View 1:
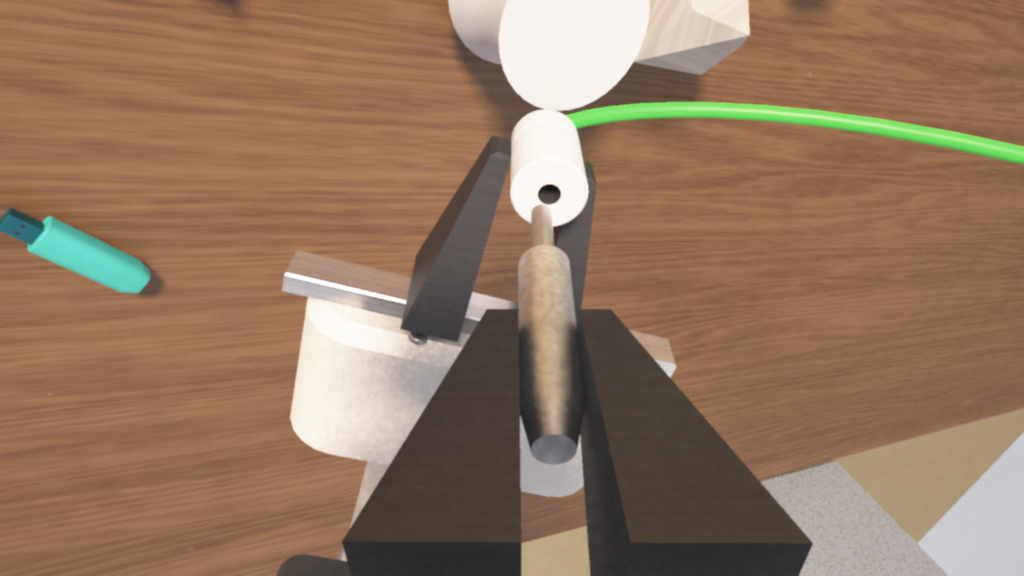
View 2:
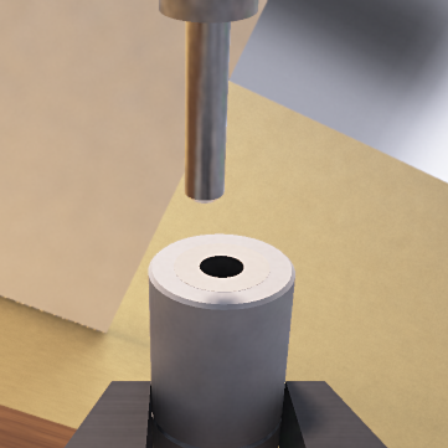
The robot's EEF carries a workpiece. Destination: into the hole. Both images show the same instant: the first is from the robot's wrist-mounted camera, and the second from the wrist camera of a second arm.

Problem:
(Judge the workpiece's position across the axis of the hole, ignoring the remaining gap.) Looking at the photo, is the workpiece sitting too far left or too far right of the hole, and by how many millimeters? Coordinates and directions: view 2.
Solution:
Too far left, 2.0 mm
